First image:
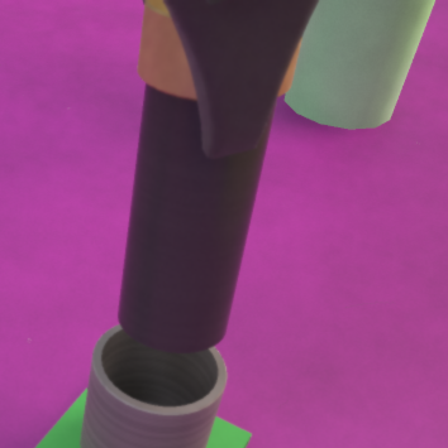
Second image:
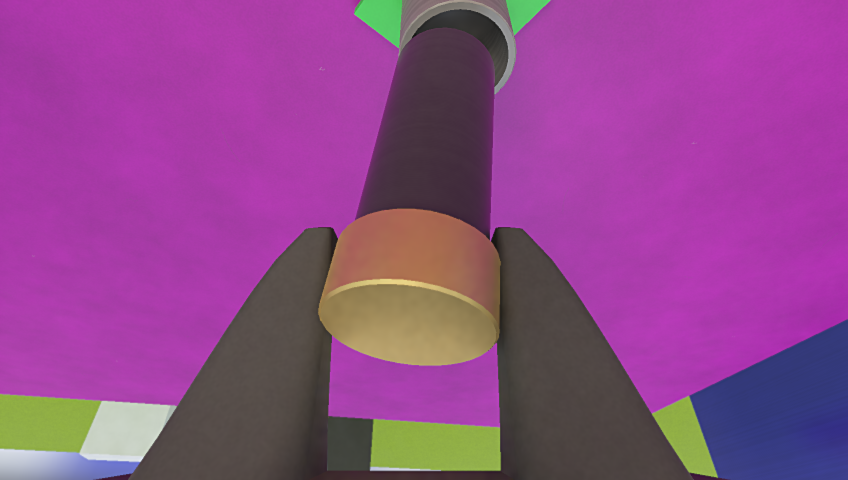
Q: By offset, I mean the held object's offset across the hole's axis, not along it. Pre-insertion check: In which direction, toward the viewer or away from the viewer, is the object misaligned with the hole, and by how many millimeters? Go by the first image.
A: Away from the viewer, 4.4 mm
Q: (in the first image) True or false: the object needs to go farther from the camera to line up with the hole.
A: False
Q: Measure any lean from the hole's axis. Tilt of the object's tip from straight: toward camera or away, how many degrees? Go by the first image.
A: Toward, 6°
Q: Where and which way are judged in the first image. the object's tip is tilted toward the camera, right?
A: yes
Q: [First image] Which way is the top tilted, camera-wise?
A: Away from the camera.
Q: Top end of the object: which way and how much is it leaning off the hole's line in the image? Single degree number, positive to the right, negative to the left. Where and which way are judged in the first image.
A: -3°
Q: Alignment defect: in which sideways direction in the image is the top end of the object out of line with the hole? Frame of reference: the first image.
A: Left
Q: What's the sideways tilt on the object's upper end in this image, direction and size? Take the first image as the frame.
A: Left, 3°
